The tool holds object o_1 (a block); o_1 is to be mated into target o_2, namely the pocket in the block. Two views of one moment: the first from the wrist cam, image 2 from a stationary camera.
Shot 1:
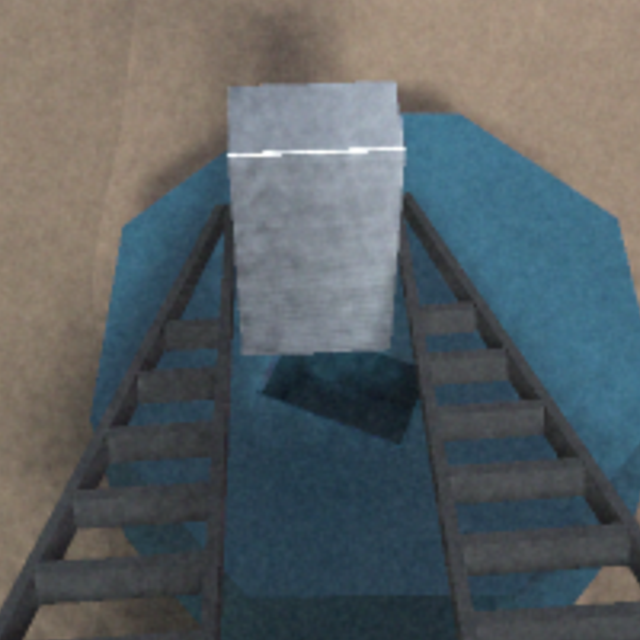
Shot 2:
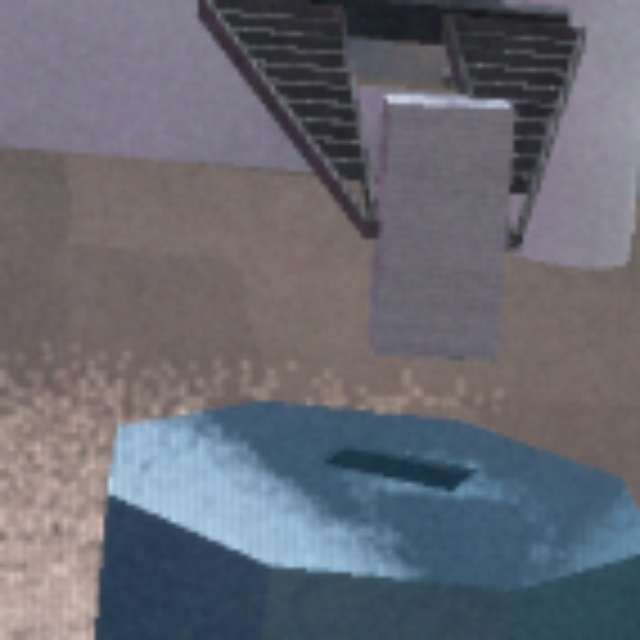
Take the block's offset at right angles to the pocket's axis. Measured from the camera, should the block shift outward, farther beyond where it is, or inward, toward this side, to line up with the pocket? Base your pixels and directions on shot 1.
Outward
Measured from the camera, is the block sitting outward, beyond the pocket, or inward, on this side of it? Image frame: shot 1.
Inward
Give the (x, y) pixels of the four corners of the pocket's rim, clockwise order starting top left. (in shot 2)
(320, 461), (346, 442), (472, 470), (449, 489)
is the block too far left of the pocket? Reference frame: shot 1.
yes
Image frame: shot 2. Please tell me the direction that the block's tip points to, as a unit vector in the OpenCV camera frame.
[-0.05, 0.99, 0.11]
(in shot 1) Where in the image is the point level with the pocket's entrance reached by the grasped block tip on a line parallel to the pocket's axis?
(319, 393)
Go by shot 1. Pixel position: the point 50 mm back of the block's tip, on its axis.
(314, 124)
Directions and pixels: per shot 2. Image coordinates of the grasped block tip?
(431, 350)
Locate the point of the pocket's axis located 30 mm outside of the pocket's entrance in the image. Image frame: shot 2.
(411, 323)
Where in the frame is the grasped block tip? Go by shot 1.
(314, 318)
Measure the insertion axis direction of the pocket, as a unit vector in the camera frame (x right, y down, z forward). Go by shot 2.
[-0.09, 0.99, 0.12]
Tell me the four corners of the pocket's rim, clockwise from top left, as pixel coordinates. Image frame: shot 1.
(296, 320), (428, 367), (400, 442), (261, 389)
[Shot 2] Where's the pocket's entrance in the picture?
(396, 465)
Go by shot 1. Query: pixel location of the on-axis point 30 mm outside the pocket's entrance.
(342, 283)
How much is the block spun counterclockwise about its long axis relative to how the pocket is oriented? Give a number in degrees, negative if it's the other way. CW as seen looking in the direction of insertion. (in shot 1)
26
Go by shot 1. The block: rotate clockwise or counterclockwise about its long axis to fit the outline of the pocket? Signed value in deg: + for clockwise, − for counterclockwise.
26
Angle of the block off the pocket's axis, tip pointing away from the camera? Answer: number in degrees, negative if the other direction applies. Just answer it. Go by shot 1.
1
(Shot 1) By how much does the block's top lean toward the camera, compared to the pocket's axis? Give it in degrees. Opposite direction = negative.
1
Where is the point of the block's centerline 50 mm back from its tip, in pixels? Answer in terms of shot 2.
(447, 110)
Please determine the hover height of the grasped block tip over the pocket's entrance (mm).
24.1 mm
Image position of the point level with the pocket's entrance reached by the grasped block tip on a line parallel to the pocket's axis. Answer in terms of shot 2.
(419, 463)
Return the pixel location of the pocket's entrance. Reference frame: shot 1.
(345, 378)
